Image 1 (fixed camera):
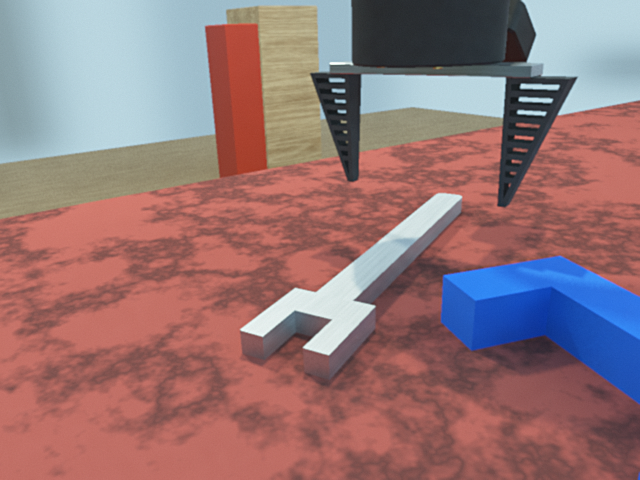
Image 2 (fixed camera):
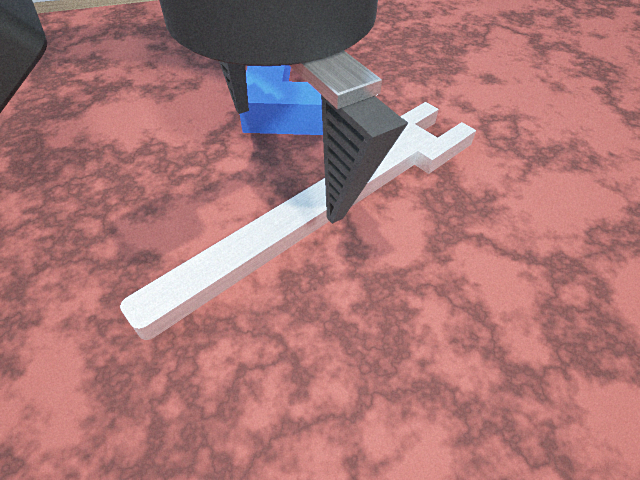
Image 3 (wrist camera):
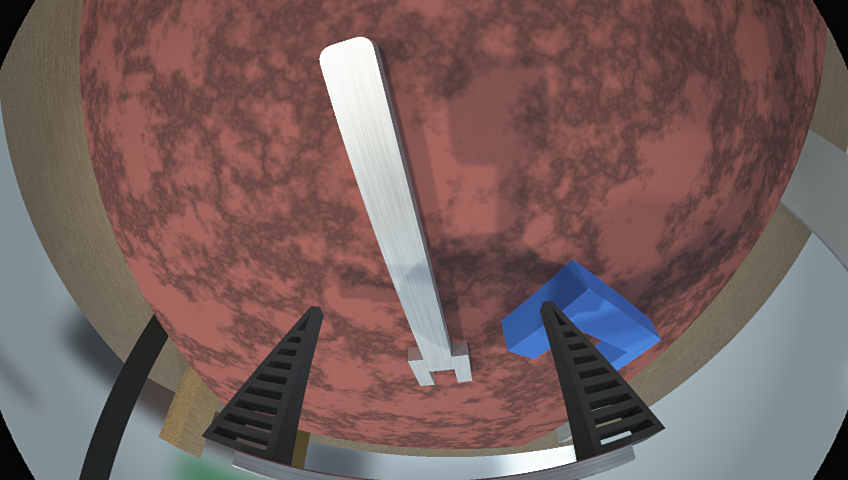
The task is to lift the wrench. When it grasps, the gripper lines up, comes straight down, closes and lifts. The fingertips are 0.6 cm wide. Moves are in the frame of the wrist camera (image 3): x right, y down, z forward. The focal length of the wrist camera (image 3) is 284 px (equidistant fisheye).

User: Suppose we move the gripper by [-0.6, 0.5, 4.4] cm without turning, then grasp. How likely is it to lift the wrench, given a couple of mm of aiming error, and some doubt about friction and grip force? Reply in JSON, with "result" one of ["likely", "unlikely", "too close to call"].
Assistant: {"result": "too close to call"}
